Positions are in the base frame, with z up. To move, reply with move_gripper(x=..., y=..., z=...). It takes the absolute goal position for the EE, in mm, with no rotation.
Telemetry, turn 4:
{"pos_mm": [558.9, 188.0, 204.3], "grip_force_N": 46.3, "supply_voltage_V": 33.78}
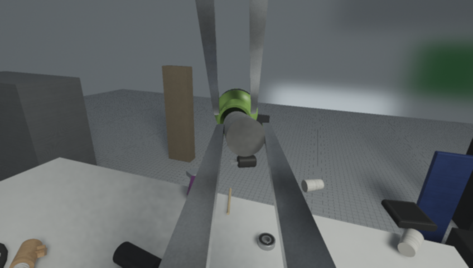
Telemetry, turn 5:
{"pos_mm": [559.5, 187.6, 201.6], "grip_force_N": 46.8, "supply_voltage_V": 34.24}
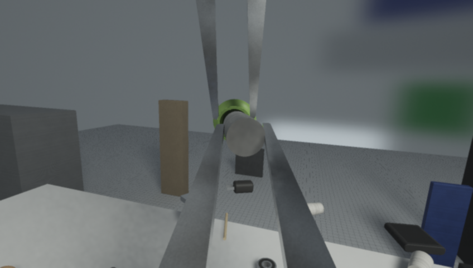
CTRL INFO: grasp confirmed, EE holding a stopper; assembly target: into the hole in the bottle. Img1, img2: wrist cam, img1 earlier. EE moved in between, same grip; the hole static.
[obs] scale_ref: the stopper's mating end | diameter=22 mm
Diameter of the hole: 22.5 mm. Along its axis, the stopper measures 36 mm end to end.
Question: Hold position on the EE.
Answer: move_gripper(x=559.5, y=187.6, z=201.6)

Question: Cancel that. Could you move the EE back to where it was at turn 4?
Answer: move_gripper(x=558.9, y=188.0, z=204.3)

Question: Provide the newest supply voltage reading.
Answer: 34.24 V
